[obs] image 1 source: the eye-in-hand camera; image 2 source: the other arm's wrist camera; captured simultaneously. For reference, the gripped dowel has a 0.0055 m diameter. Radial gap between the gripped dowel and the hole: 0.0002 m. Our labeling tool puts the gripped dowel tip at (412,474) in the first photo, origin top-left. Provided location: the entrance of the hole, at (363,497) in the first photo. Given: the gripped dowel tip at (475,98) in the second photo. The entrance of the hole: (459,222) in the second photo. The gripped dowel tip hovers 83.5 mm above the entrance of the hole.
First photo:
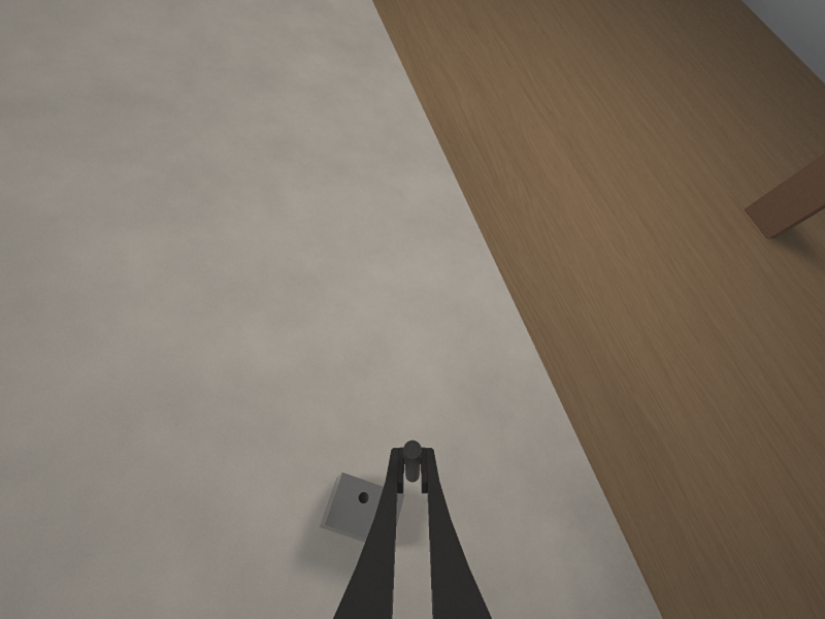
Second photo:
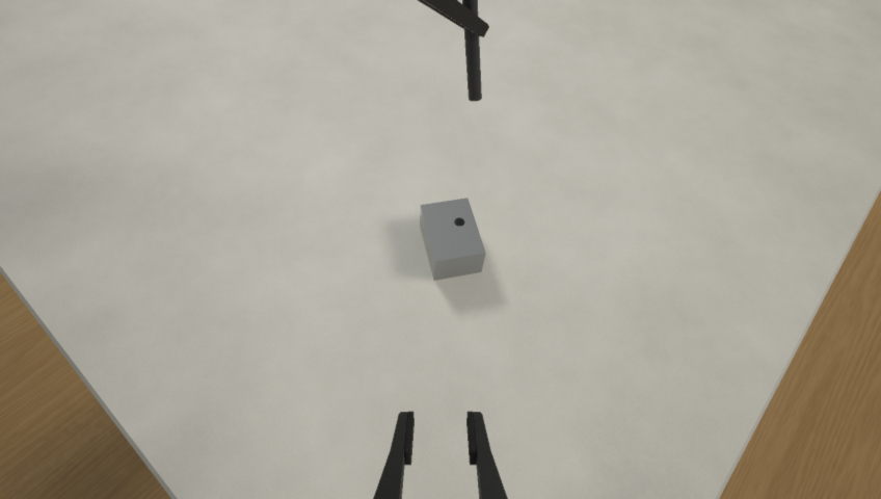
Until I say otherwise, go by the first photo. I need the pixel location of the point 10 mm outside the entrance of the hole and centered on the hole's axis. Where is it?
(367,495)
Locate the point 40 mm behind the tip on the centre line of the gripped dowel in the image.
(412,451)
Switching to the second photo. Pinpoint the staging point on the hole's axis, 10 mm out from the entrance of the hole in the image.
(461,210)
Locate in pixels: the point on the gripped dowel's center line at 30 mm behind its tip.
(470,19)
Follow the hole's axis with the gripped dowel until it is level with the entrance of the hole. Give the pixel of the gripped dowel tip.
(458,222)
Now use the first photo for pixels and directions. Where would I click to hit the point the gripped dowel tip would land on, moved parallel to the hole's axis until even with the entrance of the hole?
(363,498)
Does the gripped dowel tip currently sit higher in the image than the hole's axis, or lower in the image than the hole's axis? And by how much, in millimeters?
Lower, 1 mm
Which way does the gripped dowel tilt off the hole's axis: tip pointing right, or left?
Right
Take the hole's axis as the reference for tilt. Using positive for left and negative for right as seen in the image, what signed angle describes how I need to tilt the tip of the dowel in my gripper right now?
18.5°
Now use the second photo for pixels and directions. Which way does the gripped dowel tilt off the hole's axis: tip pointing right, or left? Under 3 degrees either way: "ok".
Right
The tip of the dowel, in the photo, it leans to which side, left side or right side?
right
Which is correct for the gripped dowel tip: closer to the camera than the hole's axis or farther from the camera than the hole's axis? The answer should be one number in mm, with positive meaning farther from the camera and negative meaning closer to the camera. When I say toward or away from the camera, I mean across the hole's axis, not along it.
0
